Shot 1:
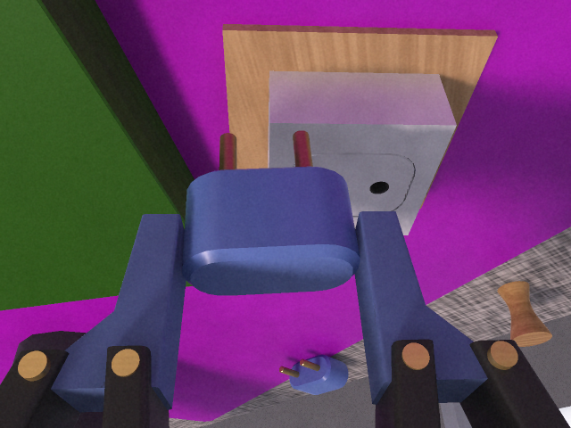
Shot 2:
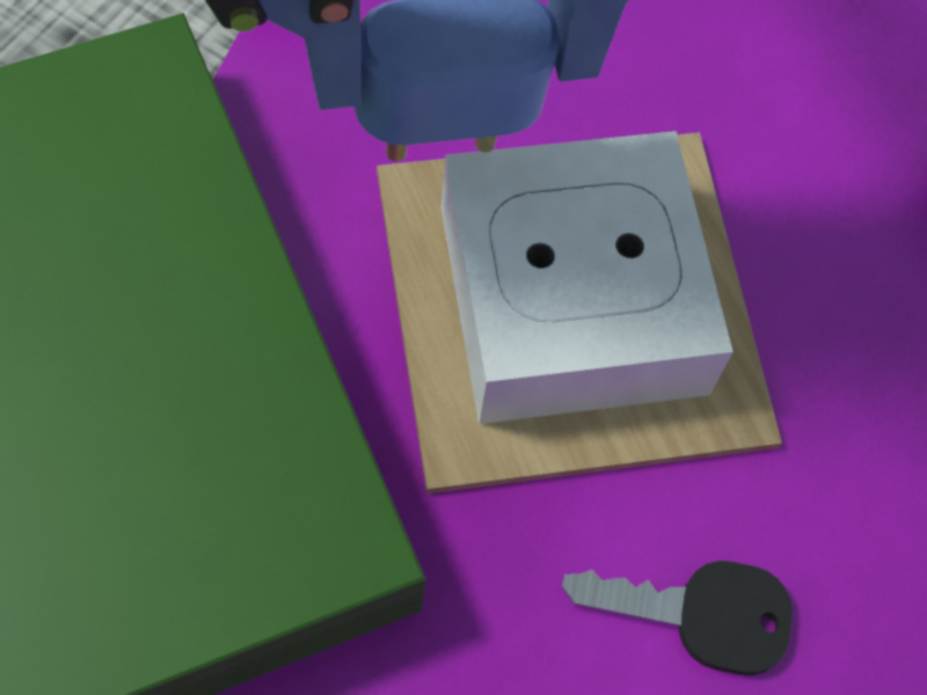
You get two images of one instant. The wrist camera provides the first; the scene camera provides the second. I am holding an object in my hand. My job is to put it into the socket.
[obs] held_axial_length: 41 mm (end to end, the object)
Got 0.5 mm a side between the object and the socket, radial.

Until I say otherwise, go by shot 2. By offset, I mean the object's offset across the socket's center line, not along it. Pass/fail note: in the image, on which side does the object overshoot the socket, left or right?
Left
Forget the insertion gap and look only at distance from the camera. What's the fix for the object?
Move it toward the camera.
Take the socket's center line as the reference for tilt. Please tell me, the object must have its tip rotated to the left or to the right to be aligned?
To the right.
